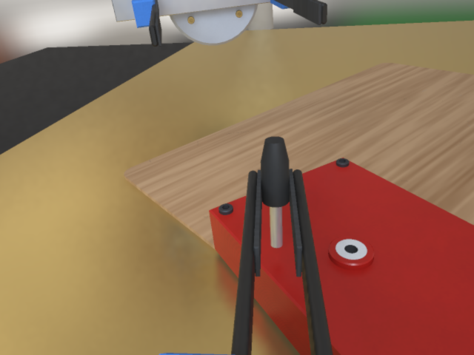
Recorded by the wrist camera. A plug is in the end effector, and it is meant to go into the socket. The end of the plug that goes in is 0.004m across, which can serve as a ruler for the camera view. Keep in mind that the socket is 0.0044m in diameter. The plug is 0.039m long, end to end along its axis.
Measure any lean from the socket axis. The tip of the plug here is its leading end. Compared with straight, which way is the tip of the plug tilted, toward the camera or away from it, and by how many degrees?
Toward the camera, 3°
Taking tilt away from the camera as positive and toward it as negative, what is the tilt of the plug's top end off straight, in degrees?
+3°
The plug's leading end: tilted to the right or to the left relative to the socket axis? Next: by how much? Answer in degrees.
Left, 1°
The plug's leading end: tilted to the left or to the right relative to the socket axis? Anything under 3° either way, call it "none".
none
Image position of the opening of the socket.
(351, 249)
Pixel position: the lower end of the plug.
(276, 245)
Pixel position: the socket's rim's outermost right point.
(358, 249)
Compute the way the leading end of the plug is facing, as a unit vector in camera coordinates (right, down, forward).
[0.07, 0.88, 0.46]
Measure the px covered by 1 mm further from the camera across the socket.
2.0
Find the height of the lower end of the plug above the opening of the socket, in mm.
2 mm
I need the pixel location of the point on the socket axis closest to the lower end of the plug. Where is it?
(351, 243)
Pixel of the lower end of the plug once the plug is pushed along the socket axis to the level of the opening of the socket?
(276, 251)
